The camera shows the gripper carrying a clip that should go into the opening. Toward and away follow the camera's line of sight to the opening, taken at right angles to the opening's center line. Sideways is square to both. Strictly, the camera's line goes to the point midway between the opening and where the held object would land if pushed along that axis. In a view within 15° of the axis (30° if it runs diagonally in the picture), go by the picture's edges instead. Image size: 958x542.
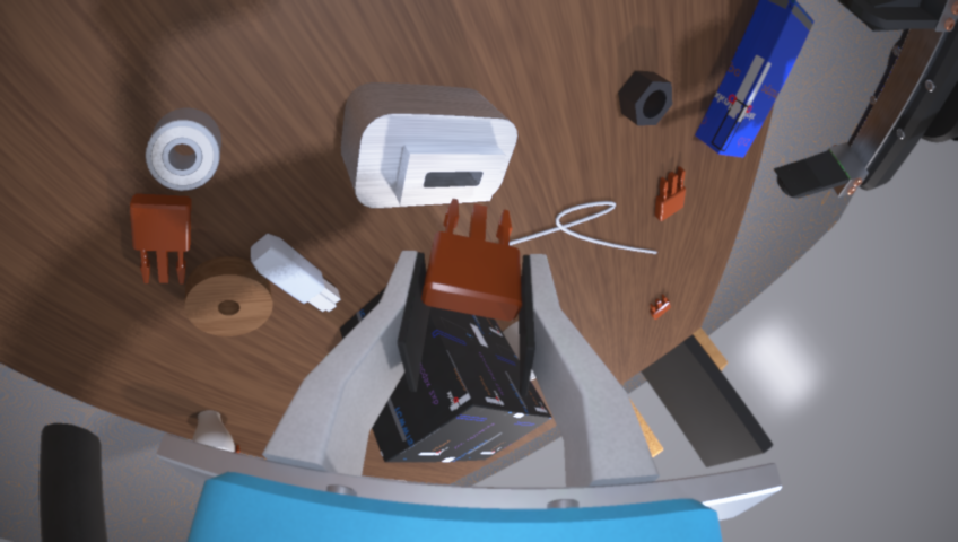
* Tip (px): (479, 210)
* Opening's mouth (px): (453, 179)
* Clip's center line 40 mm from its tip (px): (471, 301)
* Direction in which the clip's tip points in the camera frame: [0.04, -0.68, 0.73]
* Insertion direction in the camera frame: [-0.43, -0.70, 0.57]
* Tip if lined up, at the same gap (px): (472, 206)
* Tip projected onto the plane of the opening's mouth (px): (459, 183)
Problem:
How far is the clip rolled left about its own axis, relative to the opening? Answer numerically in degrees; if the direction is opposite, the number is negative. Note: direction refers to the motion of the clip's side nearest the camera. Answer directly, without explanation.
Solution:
2.0
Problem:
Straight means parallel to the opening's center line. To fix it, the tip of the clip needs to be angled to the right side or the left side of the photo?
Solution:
It needs to be angled to the left side.
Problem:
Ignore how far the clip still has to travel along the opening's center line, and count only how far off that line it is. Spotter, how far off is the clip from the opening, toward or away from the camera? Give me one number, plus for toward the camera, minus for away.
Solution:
-3.3 mm
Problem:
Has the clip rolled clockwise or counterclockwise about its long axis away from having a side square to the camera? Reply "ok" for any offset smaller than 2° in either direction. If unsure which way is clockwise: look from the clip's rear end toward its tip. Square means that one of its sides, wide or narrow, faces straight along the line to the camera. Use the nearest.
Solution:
Clockwise
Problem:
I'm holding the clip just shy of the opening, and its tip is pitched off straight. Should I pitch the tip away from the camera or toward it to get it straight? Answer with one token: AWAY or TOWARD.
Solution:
TOWARD
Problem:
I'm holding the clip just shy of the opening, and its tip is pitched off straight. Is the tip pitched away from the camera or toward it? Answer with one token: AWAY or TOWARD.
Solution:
AWAY
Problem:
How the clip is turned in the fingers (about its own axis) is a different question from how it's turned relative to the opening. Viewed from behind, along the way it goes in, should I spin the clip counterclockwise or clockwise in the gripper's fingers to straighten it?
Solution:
counterclockwise
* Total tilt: 28.6°
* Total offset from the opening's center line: 3.4 mm
